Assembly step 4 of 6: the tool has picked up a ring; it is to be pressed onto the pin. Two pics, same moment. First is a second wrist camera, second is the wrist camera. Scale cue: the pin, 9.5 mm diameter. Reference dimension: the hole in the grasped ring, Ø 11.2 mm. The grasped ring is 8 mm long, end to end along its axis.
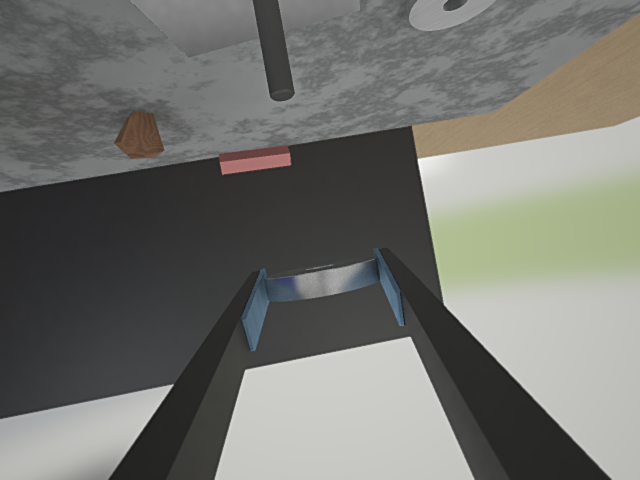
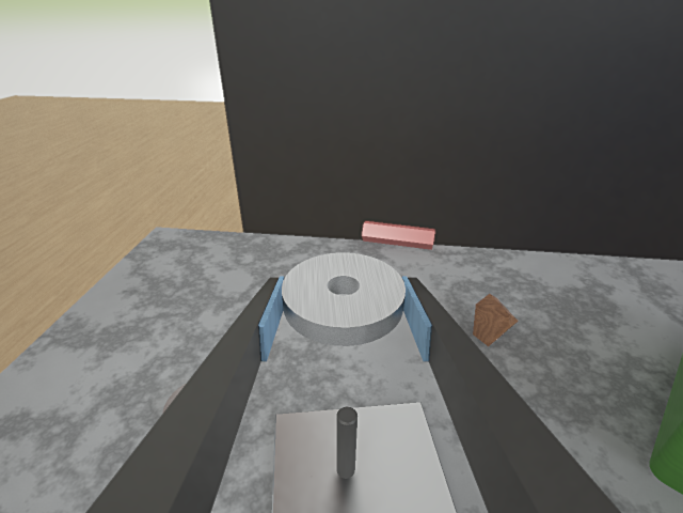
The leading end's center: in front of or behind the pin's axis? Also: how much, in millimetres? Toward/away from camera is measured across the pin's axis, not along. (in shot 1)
in front, 2 mm
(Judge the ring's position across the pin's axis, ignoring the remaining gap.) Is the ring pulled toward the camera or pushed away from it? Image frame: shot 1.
pulled
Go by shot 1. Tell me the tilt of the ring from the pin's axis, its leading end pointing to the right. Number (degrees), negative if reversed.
-0.2
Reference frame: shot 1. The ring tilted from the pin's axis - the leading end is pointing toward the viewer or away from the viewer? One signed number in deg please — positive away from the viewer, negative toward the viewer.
0.0
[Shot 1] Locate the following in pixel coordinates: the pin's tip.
(282, 96)
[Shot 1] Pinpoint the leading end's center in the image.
(319, 267)
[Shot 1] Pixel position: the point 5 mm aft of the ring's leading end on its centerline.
(322, 280)
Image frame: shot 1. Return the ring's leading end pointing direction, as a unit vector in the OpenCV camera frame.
[-0.18, -0.98, 0.00]
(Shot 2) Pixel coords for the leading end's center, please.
(343, 303)
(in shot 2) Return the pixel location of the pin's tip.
(347, 414)
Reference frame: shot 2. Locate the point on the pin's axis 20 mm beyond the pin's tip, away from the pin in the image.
(347, 385)
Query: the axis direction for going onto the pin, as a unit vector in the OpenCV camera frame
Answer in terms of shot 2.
[0.00, 0.83, 0.55]
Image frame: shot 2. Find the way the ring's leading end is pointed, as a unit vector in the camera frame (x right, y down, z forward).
[0.00, 0.83, 0.55]
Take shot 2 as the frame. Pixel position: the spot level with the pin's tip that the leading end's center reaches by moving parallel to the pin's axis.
(341, 418)
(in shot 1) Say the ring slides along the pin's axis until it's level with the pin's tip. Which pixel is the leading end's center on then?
(288, 93)
